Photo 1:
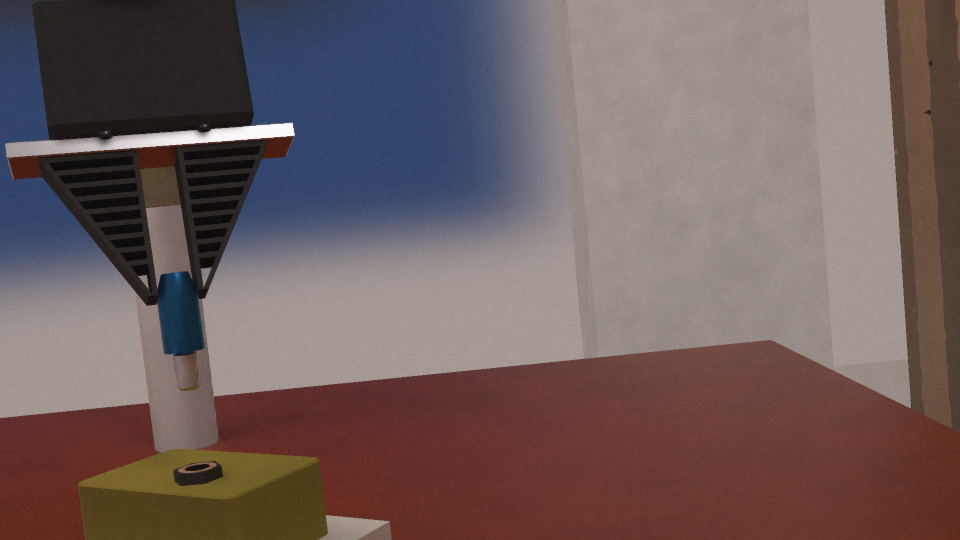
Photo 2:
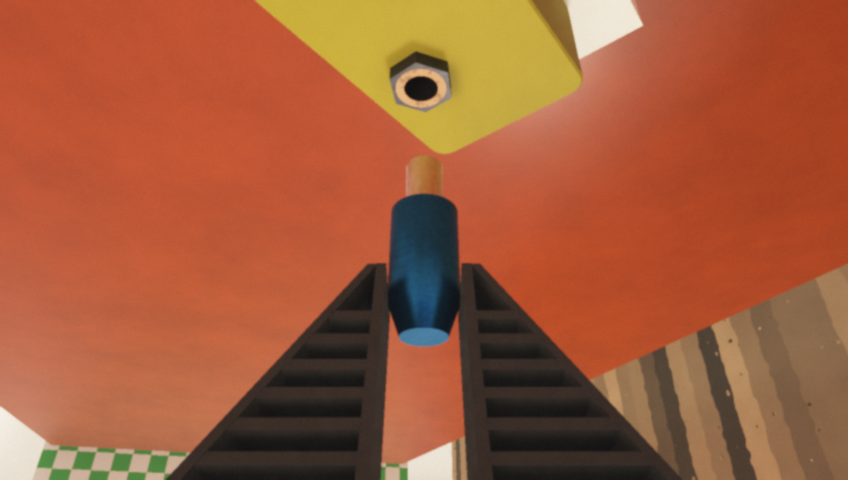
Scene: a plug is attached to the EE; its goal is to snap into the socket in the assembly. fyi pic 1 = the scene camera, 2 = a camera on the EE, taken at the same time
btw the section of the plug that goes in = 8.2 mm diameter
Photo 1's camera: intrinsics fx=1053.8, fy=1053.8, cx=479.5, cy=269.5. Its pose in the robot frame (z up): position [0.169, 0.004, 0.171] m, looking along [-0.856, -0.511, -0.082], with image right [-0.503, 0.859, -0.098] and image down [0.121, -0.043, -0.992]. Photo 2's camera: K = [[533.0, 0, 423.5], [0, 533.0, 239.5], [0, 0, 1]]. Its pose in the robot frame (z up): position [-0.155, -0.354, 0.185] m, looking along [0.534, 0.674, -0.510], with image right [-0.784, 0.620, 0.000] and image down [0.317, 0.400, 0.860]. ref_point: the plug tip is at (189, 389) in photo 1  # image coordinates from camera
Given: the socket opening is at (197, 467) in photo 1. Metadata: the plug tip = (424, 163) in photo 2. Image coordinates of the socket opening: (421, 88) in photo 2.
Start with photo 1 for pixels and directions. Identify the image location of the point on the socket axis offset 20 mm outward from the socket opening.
(190, 412)
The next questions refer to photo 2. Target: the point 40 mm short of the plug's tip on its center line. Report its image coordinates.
(423, 327)
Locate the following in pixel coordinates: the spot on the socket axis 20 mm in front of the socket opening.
(420, 148)
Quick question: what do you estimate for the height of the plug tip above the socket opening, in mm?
27.6 mm
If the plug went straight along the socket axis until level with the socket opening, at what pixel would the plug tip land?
(424, 77)
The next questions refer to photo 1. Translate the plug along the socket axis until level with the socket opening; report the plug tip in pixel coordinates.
(198, 464)
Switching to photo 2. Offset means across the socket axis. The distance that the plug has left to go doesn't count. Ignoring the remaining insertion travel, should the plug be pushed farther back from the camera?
Yes.
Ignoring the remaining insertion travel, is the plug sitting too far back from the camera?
No.
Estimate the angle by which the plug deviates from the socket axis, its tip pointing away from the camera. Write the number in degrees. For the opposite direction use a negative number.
1.5
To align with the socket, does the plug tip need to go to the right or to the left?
left
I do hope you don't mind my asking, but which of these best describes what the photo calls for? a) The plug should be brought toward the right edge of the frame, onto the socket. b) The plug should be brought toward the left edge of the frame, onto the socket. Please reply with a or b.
b
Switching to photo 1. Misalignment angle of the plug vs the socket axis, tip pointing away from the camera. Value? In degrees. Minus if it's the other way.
-1.5
